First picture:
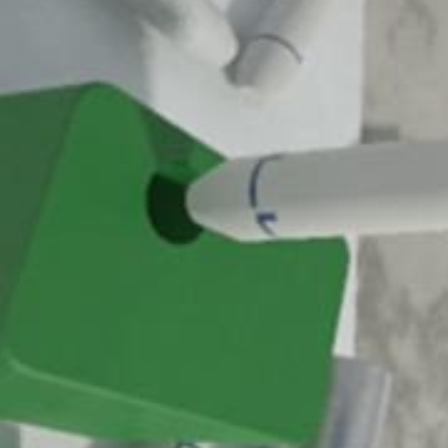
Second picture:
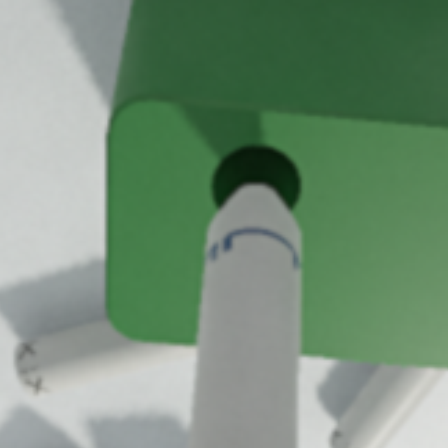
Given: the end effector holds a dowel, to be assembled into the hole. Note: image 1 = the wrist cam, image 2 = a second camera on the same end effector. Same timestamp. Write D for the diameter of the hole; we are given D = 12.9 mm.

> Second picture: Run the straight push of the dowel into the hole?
Yes. It's lined up and straight, so guide it straight in.
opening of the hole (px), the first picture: (178, 203)
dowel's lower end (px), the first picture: (204, 201)
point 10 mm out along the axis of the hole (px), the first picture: (231, 199)
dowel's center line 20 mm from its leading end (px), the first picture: (313, 193)
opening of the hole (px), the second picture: (256, 187)
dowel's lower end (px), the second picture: (255, 207)
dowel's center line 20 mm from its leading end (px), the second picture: (250, 299)
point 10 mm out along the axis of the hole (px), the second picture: (254, 229)
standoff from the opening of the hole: 4.9 mm
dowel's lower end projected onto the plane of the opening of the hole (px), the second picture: (255, 187)
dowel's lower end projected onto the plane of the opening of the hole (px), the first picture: (178, 203)
